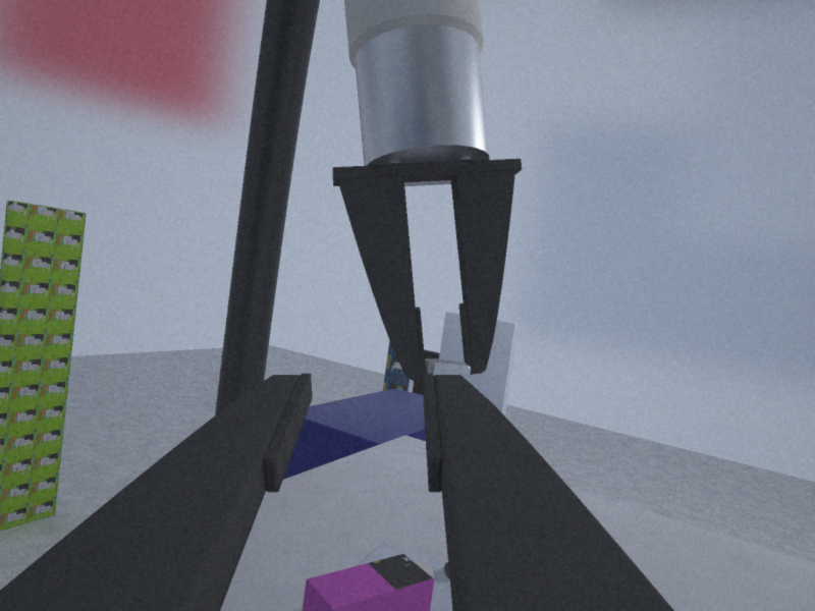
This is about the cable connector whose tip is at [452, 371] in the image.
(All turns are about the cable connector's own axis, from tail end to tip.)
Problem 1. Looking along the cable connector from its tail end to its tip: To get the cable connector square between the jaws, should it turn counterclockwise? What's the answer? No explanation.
No
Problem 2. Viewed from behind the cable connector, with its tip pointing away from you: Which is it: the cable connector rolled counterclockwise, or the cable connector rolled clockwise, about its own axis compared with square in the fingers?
Counterclockwise
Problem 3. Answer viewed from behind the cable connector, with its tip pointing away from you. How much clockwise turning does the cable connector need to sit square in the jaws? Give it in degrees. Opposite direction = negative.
12
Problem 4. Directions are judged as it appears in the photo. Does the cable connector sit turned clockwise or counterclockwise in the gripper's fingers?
Clockwise
